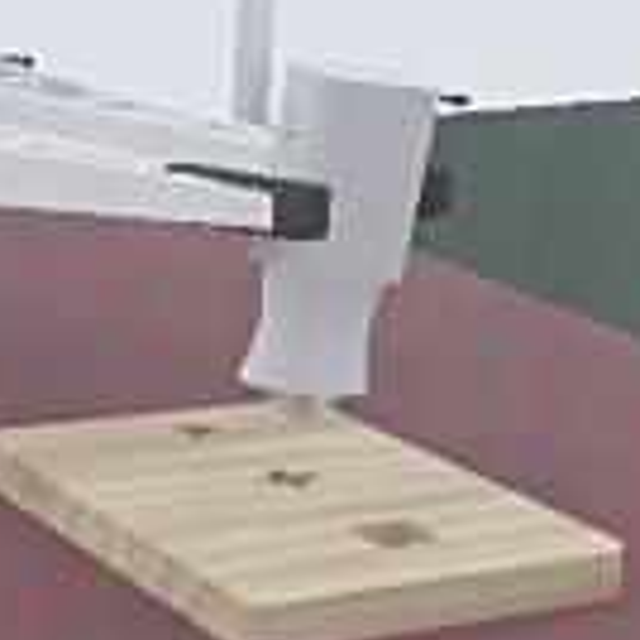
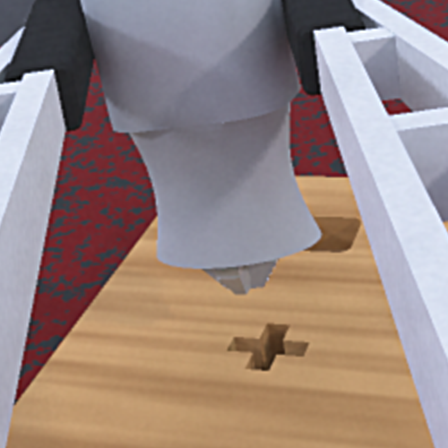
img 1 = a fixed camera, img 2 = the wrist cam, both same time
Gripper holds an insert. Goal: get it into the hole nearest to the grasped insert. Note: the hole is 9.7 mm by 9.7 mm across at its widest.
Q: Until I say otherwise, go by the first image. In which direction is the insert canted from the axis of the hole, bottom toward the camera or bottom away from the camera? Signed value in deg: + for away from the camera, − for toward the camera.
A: 1
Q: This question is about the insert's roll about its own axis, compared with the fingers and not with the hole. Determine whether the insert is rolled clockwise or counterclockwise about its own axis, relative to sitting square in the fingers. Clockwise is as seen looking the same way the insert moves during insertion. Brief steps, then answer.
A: Across its bottom, its midline runs from [283, 417] to [309, 417]
Square in the fingers, that would run from [286, 418] to [305, 415]
So it's rolled about 20° clockwise
So: Clockwise
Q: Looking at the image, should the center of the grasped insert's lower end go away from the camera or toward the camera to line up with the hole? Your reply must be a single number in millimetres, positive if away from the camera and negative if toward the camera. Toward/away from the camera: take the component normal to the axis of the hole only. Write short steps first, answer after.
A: The first image: bottom at [296, 417], hole at [289, 478]
The second image: bottom at [247, 286], hole at [268, 346]
Let g be the gap along the axis, d the offset away from the first image's camera, and s the offset to the right in the first image
s ≈ 0.6 mm
In the first image it looks 8.9 mm out along the axis: 0.96 g + 0.28 d = 8.9
In the second image it looks -1.4 mm across the axis (right is positive): -0.79 d - 0.61 s = -1.4
Solving: g = 8.9 mm, d = 1.3 mm
So: -1.3
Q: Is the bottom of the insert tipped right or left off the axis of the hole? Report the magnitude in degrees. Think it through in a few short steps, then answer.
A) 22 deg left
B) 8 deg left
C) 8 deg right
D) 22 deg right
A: Bottom at [296, 417]
50 mm back along its center line: [364, 74]
If it were straight, that would be at [314, 67]
The difference has a component of 51.1 px right
At about 7.19 px/mm, that's 51.1 / 7.19 = 7.1 mm
Its back end leans asin(7.1 / 50) = 8° that way, so its bottom points left
So: B
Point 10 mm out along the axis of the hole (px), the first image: [292, 411]
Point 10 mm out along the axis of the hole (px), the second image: [257, 274]
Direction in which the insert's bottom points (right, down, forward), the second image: [0.22, 0.95, 0.20]
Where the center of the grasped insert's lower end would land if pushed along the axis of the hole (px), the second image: [256, 349]
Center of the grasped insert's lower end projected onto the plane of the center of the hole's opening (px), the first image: [293, 476]
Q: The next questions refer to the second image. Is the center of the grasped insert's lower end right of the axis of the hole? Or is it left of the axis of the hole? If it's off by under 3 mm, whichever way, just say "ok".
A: ok
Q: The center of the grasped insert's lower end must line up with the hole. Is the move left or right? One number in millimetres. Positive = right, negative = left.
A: 1.4
